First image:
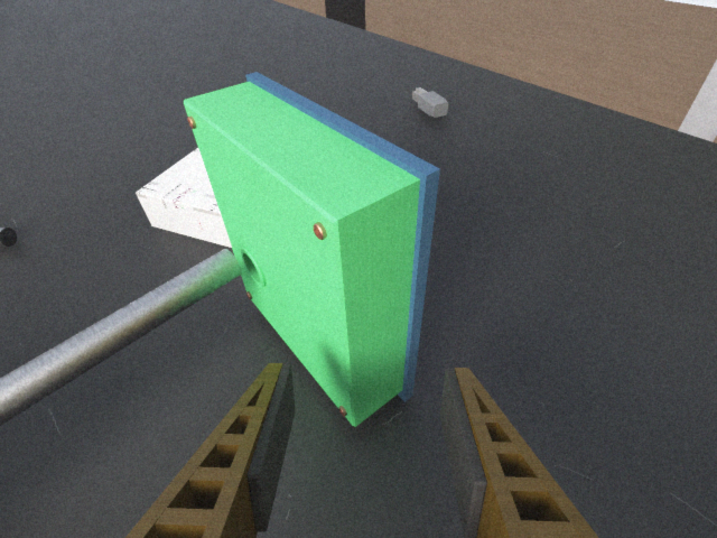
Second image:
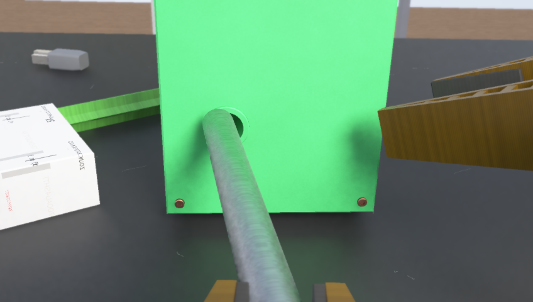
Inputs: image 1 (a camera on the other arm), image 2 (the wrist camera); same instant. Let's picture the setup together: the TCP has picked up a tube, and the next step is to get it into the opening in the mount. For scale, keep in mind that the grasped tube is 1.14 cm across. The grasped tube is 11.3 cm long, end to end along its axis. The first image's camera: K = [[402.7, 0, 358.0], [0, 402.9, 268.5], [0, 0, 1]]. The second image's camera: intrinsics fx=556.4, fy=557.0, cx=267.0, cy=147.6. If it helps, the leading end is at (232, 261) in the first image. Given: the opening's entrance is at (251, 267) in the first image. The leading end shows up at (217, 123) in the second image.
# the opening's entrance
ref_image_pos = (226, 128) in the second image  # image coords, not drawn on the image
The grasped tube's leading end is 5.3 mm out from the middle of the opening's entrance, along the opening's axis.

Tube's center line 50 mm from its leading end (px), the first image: (98, 342)
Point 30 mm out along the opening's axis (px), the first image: (175, 305)
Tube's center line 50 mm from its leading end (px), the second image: (237, 188)
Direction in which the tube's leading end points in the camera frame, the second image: [-0.19, -0.41, 0.89]
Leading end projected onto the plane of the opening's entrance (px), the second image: (218, 117)
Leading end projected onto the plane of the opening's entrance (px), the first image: (245, 255)
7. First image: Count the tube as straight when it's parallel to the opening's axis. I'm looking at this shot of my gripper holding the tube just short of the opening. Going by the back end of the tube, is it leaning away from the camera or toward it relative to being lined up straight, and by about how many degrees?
Toward the camera, 6°
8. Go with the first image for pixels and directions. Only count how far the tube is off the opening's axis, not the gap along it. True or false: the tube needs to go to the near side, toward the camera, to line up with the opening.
False
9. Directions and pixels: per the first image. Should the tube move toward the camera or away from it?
away
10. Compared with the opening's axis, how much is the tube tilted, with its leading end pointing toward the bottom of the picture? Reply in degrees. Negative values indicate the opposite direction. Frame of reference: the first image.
-5
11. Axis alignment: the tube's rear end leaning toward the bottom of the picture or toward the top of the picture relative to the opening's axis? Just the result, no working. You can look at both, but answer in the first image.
Down
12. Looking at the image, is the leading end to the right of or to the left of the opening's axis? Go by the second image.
Left
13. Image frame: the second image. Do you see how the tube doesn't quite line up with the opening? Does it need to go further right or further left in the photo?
It needs to go further right.
